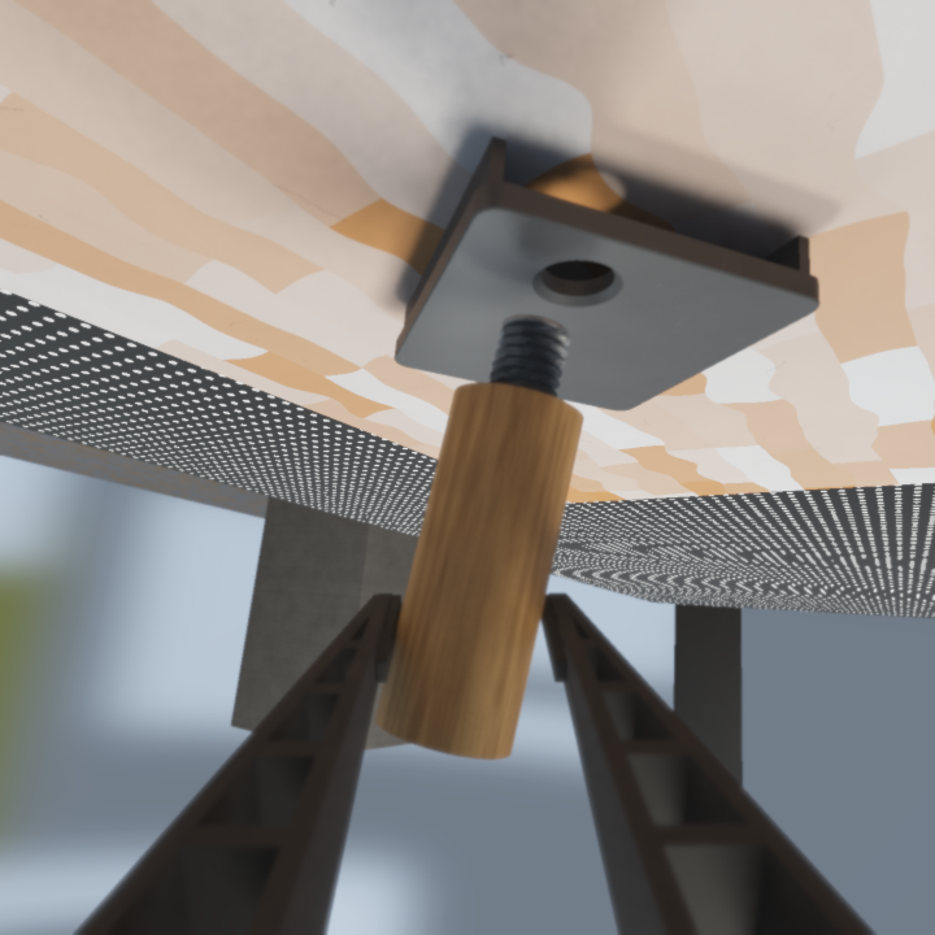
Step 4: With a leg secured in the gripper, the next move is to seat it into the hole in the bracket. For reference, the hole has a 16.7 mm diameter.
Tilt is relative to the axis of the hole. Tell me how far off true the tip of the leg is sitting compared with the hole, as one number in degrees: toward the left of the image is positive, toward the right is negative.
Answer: -8°
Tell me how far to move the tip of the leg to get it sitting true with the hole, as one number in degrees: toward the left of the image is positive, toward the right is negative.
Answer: 8°
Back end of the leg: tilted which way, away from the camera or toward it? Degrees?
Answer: Away from the camera, 3°
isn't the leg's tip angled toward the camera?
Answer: yes
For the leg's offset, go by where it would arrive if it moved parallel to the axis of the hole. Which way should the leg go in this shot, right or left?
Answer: It should go right.
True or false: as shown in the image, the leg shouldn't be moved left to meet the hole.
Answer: True
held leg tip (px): [536, 329]
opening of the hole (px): [577, 285]
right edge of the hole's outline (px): [614, 286]
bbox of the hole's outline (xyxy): [540, 264, 614, 303]
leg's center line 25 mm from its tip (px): [511, 435]
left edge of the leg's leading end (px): [504, 323]
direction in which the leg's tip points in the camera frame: [0.23, -0.96, 0.15]
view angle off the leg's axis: 67°
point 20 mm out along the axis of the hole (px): [572, 366]
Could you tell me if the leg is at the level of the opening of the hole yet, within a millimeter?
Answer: no
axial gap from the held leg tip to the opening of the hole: 11.9 mm
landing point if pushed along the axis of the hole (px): [539, 281]
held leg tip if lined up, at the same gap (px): [574, 333]
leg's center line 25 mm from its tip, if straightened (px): [528, 436]
